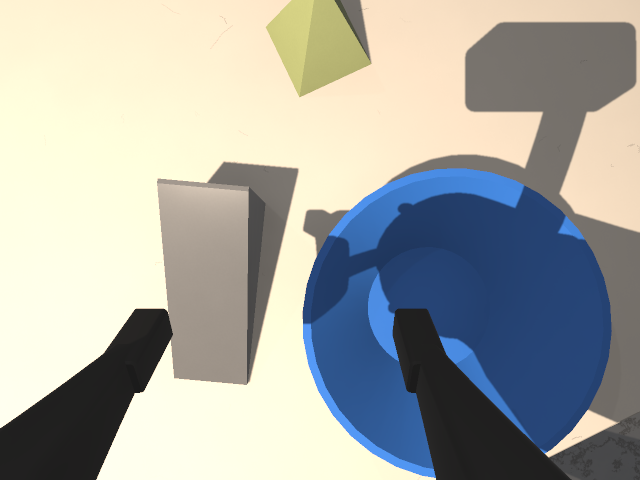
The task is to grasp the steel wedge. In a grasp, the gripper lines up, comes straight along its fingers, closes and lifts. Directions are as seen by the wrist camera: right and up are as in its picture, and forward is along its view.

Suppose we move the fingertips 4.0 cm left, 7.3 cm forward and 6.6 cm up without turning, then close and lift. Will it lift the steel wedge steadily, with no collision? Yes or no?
No

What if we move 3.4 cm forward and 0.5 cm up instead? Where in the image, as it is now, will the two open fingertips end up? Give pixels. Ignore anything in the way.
(209, 286) and (374, 286)

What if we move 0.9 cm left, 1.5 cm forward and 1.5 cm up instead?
(161, 260) and (354, 260)
